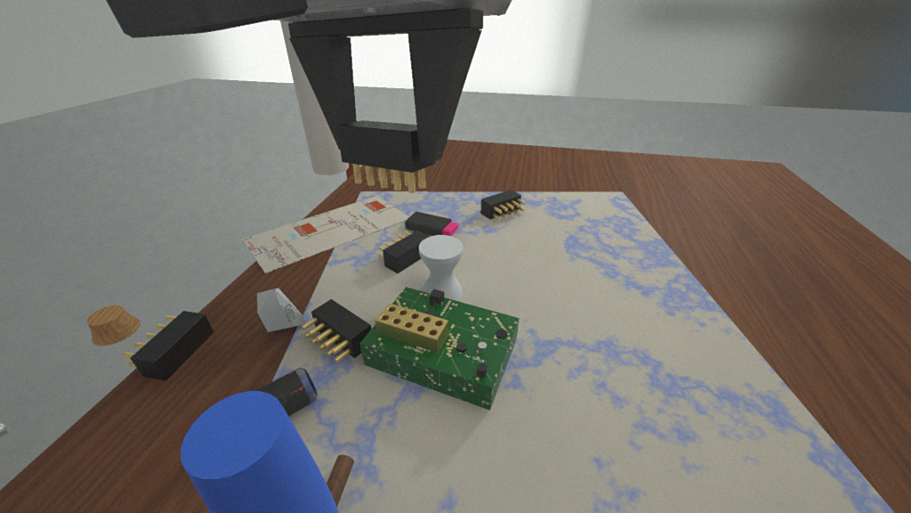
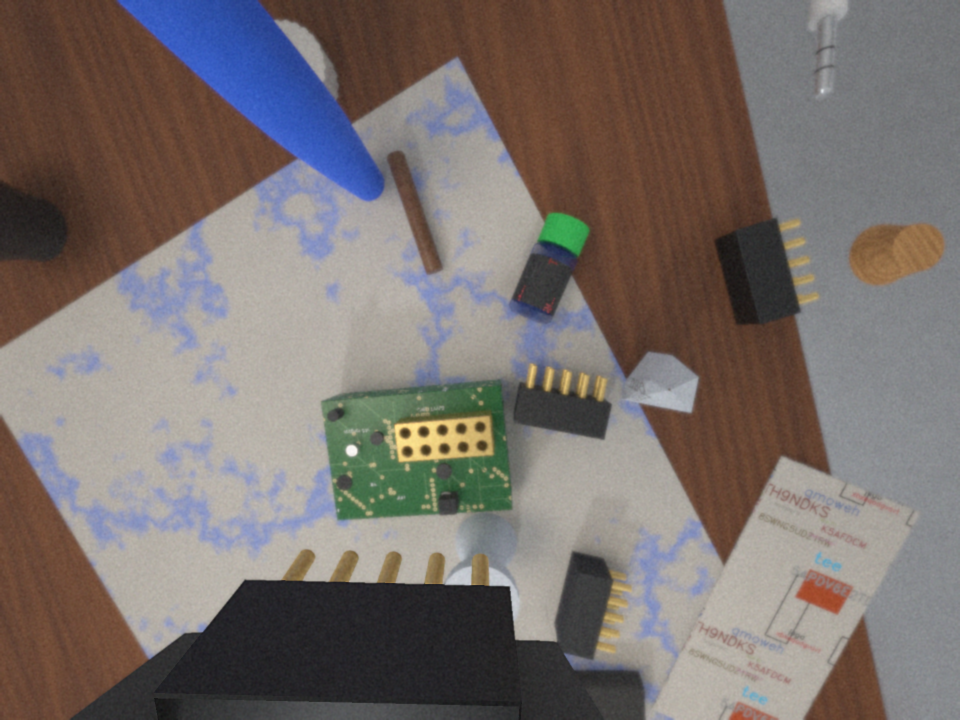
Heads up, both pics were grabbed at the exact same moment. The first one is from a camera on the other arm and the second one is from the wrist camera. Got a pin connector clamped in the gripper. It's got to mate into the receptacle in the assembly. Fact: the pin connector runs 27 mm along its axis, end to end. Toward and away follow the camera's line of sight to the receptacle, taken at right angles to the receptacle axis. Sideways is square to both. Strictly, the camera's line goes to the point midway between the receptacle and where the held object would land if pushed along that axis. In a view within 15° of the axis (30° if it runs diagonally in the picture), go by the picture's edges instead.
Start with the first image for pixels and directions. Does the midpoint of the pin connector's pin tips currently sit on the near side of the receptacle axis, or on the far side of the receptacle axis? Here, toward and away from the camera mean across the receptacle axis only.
far side

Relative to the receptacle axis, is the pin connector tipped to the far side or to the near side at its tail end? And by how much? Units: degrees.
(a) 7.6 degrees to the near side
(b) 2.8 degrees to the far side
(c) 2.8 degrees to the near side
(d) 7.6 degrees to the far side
d

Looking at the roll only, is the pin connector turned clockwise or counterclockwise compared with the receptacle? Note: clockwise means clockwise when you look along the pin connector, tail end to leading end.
clockwise

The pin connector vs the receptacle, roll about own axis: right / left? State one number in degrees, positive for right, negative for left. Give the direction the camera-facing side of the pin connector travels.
-7.7
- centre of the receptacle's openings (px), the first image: (411, 320)
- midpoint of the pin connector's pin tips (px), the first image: (389, 185)
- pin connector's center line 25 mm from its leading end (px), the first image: (384, 130)
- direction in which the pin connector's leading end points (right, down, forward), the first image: [0.01, 0.89, 0.46]
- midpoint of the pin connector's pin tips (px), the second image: (394, 577)
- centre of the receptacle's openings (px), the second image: (443, 439)
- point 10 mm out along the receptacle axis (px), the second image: (438, 447)
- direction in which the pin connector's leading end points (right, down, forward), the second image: [0.00, -0.20, 0.98]
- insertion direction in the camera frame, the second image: [0.07, -0.09, 0.99]
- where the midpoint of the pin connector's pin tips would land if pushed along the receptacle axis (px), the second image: (456, 439)
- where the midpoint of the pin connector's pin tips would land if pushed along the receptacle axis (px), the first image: (403, 317)

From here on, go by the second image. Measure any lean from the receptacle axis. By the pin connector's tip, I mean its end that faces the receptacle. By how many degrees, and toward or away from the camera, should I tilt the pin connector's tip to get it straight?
3.7 degrees, away from the camera.

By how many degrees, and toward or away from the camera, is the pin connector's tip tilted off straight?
3.7 degrees, toward the camera.

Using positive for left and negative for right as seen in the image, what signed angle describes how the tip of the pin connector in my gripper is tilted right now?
6.7°

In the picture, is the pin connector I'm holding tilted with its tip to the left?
Yes
